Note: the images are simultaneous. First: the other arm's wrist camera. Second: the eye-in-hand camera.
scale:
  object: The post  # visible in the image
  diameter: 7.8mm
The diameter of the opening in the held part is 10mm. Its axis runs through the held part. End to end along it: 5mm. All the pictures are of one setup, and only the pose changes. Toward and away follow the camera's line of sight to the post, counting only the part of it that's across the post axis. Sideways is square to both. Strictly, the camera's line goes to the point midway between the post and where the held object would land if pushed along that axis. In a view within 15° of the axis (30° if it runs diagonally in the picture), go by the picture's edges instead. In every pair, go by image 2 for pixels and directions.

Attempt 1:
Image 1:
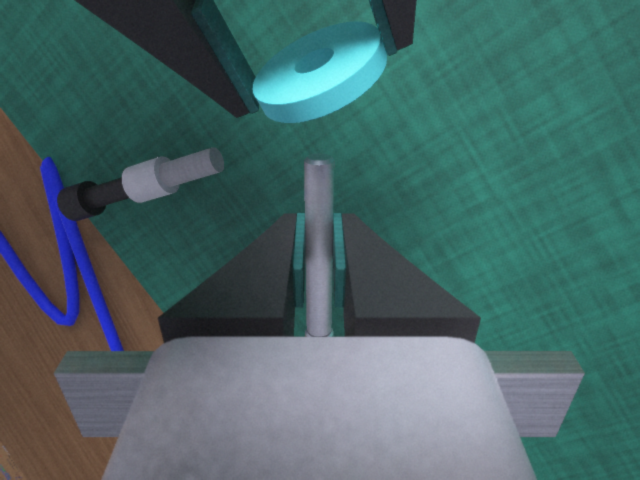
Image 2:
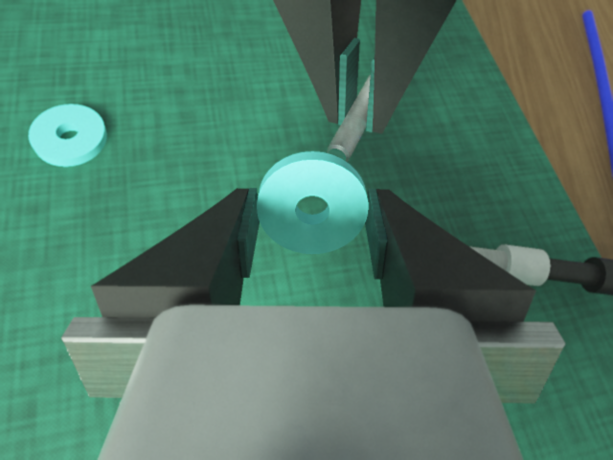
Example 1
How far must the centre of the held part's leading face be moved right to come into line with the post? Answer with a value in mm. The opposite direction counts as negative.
0
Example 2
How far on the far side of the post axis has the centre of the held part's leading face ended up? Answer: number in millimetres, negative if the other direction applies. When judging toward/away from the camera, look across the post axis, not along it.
2
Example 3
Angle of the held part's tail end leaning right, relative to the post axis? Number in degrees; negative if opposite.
14
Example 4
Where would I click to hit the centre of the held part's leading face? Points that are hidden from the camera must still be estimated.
(312, 200)
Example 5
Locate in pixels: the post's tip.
(337, 155)

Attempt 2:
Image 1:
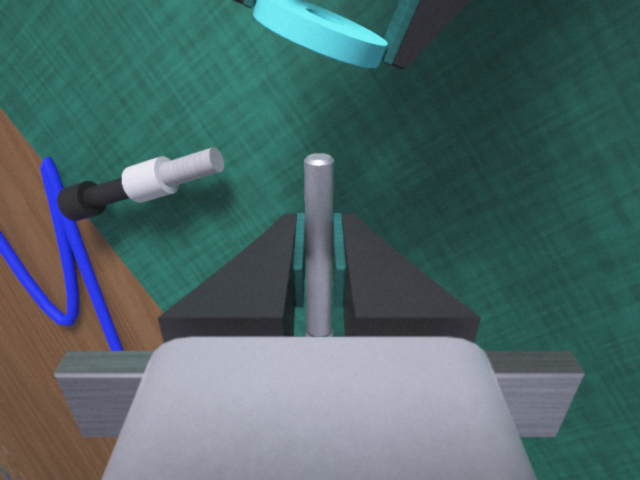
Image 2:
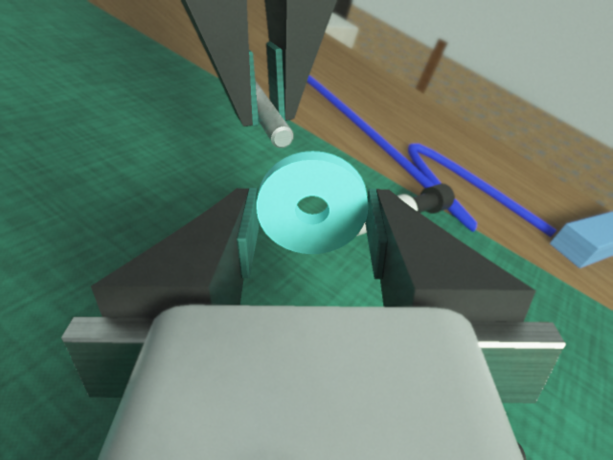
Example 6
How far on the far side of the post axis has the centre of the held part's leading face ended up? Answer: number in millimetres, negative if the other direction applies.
7
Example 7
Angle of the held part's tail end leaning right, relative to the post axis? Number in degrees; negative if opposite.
-16
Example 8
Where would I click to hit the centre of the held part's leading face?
(312, 200)
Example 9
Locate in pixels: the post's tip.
(283, 138)

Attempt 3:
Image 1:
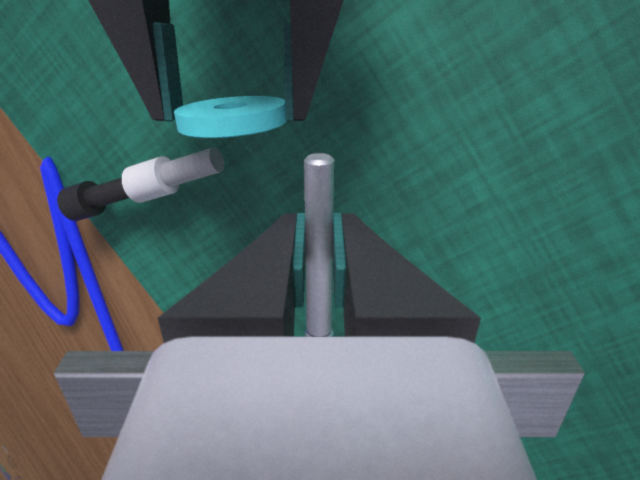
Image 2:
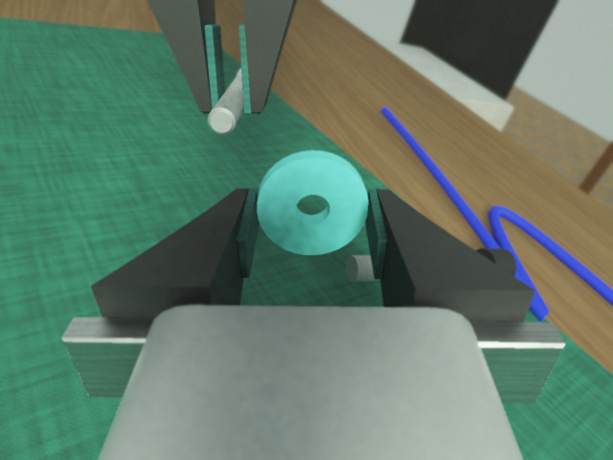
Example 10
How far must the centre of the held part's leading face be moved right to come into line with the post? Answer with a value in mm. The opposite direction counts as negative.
-31
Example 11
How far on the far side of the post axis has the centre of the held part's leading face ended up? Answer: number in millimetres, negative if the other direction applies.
16
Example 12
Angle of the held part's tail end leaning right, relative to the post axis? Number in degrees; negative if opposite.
4
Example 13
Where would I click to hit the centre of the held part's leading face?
(311, 200)
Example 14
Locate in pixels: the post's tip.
(221, 122)
